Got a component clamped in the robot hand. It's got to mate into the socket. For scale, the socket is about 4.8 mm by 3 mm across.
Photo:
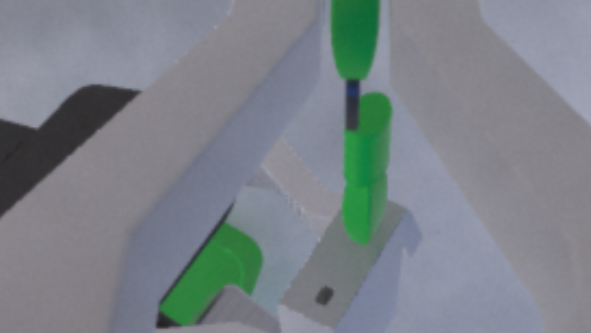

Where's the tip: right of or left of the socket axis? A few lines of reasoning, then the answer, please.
Tip at (351, 121), socket at (324, 295)
Gap along the axis ≈ 59.1 mm
Pushed straight in, it lands at (349, 276)
Its miss has a component of 24.6 px right
Scale that way ≈ 4.43 px/mm
Offset = 24.6 / 4.43 = 5.6 mm
Final answer: right
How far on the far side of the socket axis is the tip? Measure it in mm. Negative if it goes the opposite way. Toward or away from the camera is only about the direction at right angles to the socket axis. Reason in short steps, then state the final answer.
Tip at (351, 121), socket at (324, 295)
Gap along the axis ≈ 59.1 mm
Pushed straight in, it lands at (349, 276)
Its miss has a component of 18.7 px farther from the camera
Scale that way ≈ 3.84 px/mm
Offset = 18.7 / 3.84 = 4.9 mm
Final answer: +4.9
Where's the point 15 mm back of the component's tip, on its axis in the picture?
(353, 65)
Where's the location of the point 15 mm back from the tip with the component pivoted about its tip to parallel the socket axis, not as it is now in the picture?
(352, 64)
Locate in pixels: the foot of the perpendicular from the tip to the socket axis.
(319, 143)
